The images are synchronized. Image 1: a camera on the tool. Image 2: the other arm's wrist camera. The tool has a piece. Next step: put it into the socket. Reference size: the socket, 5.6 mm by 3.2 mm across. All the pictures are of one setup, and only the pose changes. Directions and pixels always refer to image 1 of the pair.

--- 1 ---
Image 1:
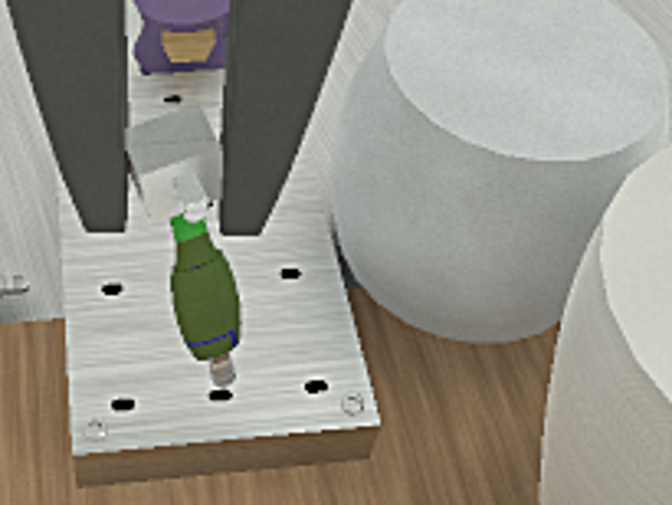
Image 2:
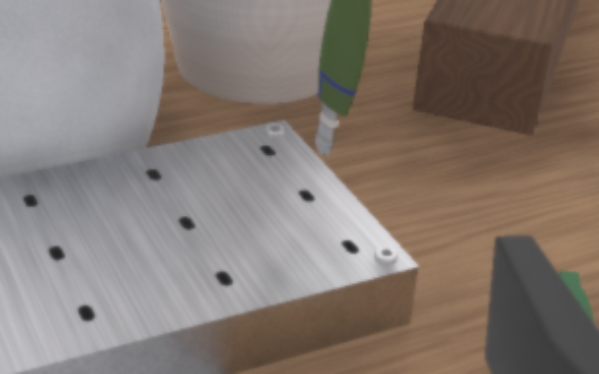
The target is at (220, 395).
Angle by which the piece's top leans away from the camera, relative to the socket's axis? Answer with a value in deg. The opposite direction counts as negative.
-2.0

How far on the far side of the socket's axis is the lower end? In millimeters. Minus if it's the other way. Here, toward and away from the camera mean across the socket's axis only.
-4

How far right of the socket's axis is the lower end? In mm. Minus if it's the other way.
1
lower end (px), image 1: (225, 383)

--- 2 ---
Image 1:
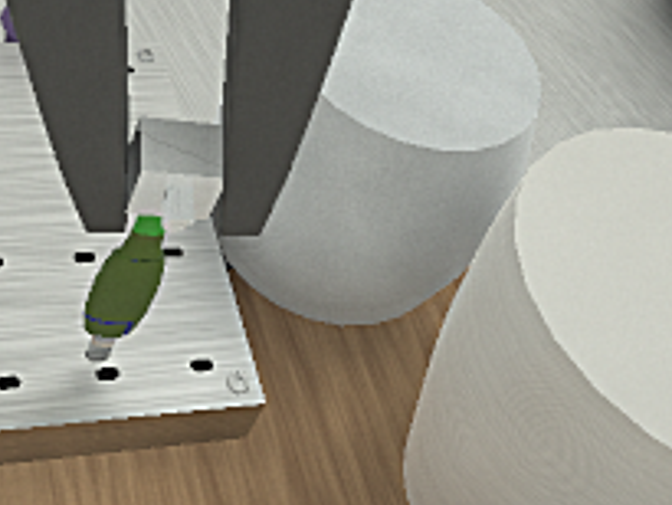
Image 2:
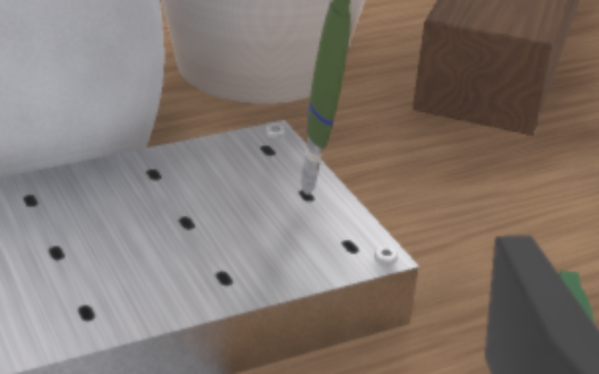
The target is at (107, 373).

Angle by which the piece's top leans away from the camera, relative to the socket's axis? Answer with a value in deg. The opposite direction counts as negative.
-5.3

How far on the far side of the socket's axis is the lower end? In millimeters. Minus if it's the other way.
0

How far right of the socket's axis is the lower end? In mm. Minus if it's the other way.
-4
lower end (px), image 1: (95, 358)

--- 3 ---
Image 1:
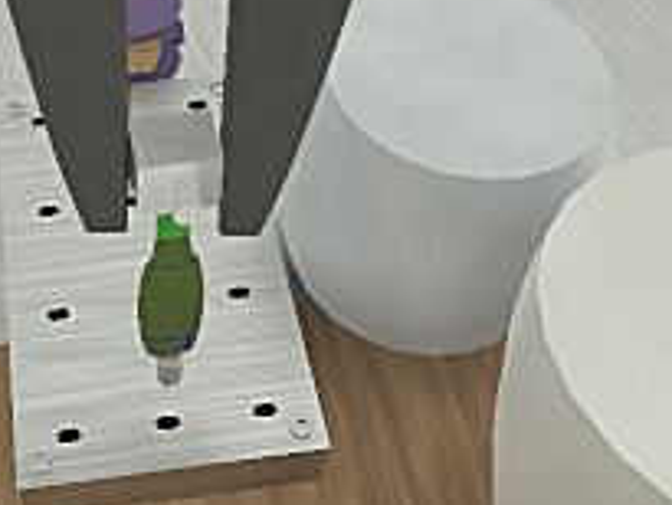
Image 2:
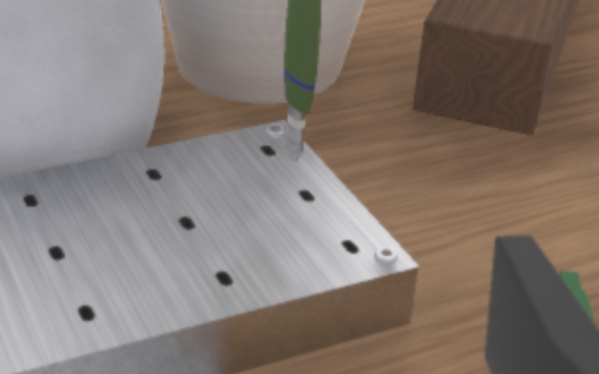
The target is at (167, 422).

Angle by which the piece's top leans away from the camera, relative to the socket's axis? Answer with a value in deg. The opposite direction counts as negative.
-0.2

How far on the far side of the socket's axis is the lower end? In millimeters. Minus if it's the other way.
4

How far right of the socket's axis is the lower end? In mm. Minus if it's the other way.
0
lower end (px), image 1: (169, 382)

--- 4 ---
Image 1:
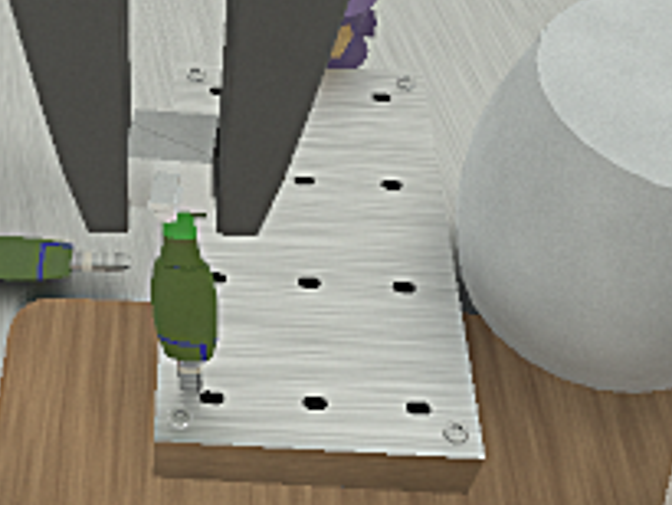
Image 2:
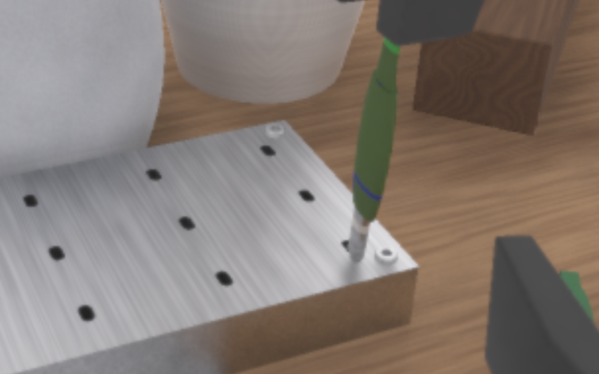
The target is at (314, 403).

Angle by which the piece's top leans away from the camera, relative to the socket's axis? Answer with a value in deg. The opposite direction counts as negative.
-1.1

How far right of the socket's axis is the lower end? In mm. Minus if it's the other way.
-27
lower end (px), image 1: (191, 390)
